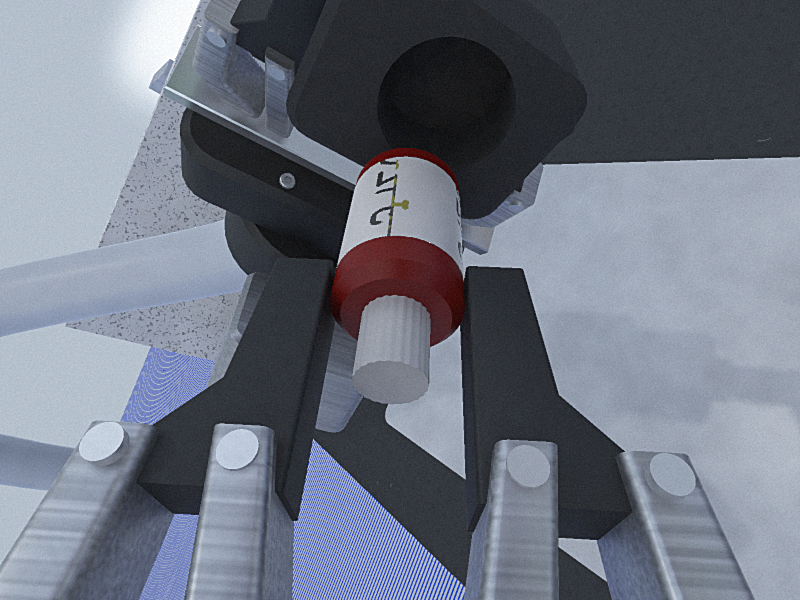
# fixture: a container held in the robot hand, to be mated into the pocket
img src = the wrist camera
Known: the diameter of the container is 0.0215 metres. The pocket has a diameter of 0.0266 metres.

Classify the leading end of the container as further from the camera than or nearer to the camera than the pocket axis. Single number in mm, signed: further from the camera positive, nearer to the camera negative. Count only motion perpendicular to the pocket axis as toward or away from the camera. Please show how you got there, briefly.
Leading end at (407, 190), pocket at (445, 111)
Gap along the axis ≈ 5.1 mm
Pushed straight in, it lands at (408, 176)
Its miss has a component of 65.9 px further from the camera
Scale that way ≈ 4.44 px/mm
Offset = 65.9 / 4.44 = 14.8 mm
=> 14.8

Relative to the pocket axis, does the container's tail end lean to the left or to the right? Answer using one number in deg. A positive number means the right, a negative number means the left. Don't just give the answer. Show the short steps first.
Leading end at (407, 190)
30 mm back along its center line: (398, 291)
If it were straight, that would be at (399, 296)
The difference has a component of 0.6 px to the left
At about 6.0 px/mm, that's 0.6 / 6.0 = 0.1 mm
Its tail end leans asin(0.1 / 30) = 0° that way
=> 0
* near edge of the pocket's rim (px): (450, 36)
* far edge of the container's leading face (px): (407, 224)
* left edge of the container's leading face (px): (366, 189)
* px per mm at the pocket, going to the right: 5.2
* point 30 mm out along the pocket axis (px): (447, 207)
